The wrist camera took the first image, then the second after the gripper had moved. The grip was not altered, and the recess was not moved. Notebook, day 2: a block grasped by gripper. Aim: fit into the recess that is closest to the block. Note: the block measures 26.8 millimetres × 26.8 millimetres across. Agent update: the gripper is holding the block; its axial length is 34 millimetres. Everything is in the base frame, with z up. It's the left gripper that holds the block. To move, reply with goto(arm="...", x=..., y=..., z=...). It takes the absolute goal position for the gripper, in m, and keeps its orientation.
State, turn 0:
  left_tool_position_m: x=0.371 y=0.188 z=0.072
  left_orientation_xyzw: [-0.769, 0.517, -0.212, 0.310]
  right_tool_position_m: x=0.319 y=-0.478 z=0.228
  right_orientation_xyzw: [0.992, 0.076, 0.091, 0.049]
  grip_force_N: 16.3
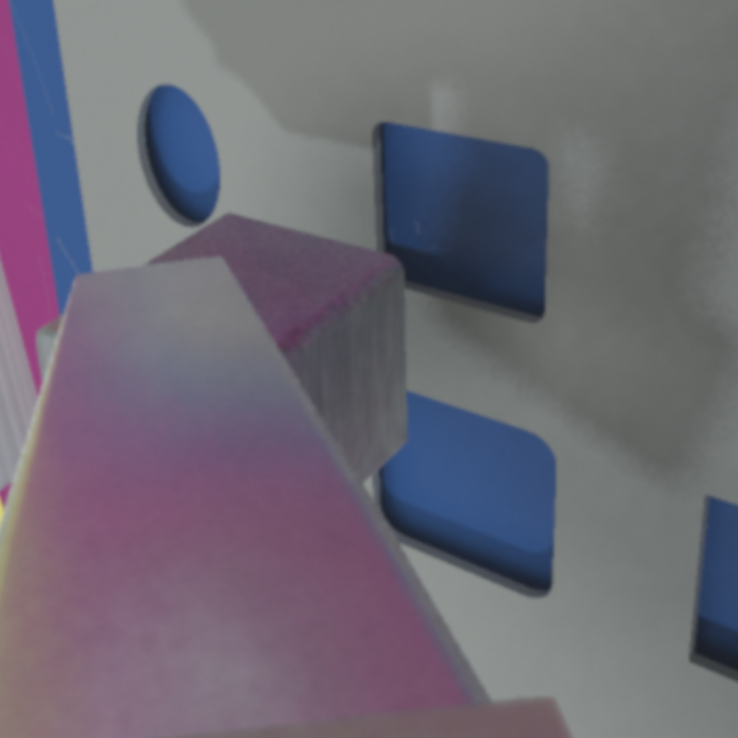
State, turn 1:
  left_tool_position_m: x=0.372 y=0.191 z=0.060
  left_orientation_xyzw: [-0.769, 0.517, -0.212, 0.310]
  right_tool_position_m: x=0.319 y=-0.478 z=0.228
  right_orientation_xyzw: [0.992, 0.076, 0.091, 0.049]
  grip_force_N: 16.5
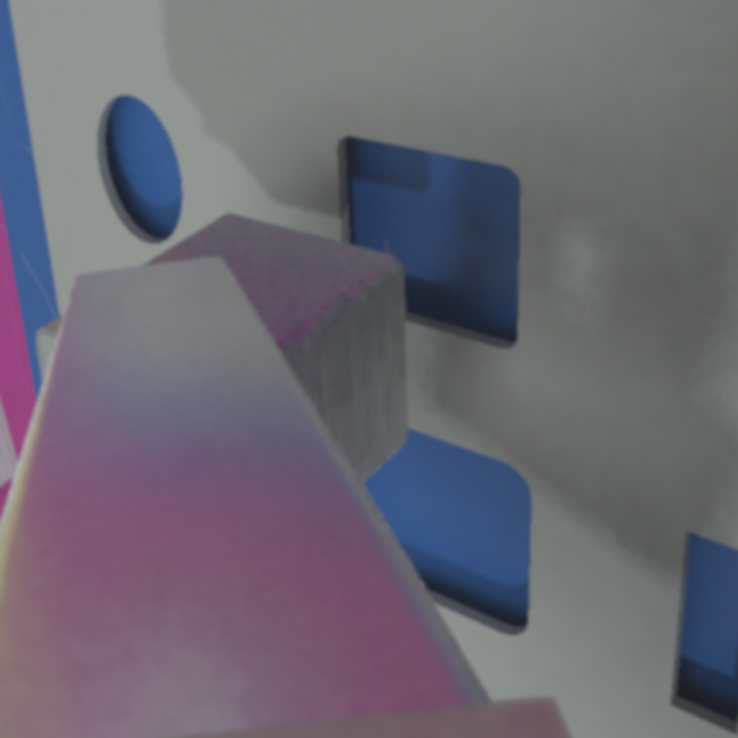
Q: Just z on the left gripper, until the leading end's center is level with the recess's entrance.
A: goto(arm="left", x=0.372, y=0.191, z=0.033)
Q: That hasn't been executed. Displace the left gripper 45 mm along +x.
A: goto(arm="left", x=0.417, y=0.191, z=0.060)
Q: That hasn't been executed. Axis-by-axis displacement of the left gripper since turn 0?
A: x=0.001 y=0.003 z=-0.012
